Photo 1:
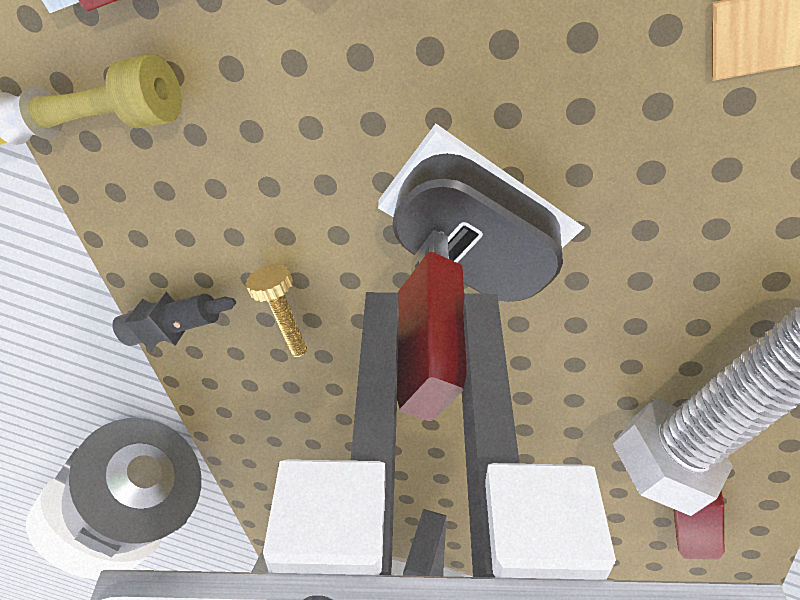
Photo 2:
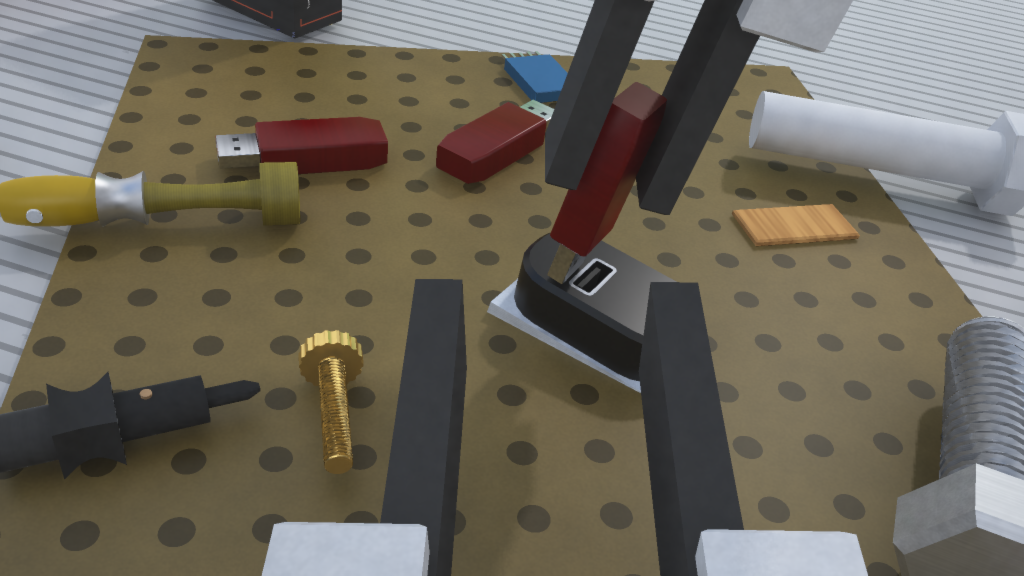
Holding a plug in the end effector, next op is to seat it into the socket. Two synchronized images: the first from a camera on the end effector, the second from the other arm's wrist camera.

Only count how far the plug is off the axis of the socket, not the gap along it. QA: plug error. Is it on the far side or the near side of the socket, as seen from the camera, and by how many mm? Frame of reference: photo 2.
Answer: Near side, 2.2 mm

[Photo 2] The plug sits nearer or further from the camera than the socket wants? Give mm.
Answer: Nearer, 2.2 mm.

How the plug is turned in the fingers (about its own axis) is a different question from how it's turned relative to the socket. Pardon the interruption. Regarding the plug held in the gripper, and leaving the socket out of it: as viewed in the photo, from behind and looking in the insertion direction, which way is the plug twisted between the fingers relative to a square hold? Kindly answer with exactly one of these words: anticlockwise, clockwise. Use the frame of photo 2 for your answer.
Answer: clockwise

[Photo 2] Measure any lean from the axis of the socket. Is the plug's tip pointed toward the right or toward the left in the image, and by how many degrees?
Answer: Toward the left, 6°

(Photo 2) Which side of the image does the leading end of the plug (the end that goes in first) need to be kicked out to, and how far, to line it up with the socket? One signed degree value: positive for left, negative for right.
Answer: -6°

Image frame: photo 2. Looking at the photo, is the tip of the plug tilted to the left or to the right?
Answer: To the left.

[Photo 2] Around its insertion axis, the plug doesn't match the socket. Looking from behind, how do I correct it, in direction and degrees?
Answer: Clockwise by 3°

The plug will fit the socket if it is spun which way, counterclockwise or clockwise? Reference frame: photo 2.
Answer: clockwise

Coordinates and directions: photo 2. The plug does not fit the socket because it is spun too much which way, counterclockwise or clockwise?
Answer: counterclockwise

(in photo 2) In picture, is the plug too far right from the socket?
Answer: No
